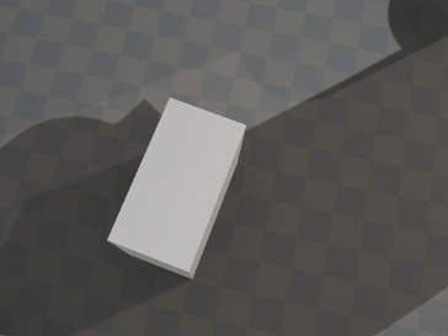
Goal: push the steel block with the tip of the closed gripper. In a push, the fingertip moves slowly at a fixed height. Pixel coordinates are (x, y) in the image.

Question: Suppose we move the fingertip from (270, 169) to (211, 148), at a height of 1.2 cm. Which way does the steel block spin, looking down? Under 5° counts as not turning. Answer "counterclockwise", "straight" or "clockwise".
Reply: counterclockwise
